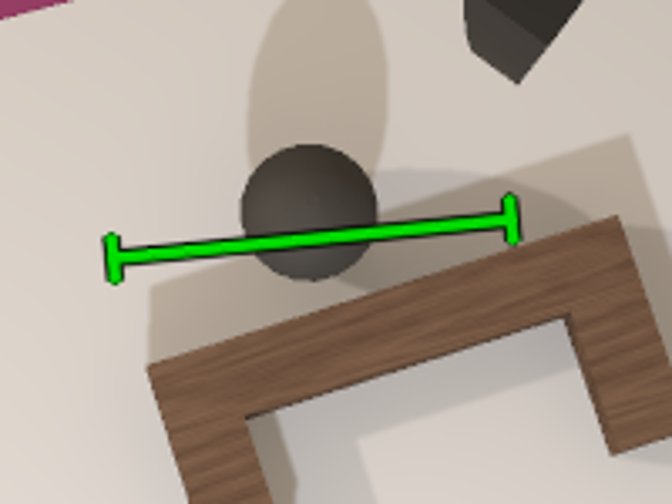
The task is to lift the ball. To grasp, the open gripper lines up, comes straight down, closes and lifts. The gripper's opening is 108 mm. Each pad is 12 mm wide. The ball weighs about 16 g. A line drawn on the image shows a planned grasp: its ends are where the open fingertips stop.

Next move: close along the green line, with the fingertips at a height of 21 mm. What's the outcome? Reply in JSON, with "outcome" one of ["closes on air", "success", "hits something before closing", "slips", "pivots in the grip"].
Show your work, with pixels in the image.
Open fingertips: [113, 258] and [511, 219]
Way in: clear.
The fingers overlap it by 16 mm from their tips.
Width at the pads: 35 mm
Once gripped, the pads press on it about 15° from head-on.
Weight: about 16 g
Center of mass: [309, 212], 8 mm horizontally from the middle of where it's gripped
The pads can hold that.
Answer: {"outcome": "success"}
